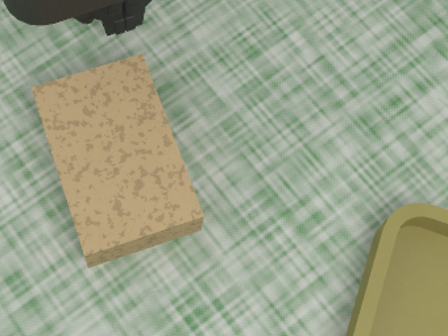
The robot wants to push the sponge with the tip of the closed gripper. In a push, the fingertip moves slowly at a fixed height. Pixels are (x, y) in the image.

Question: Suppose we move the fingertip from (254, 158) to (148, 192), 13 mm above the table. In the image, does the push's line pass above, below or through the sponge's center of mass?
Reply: Below it

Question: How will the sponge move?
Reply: It slides, and turns clockwise by about 25° (seen from above).
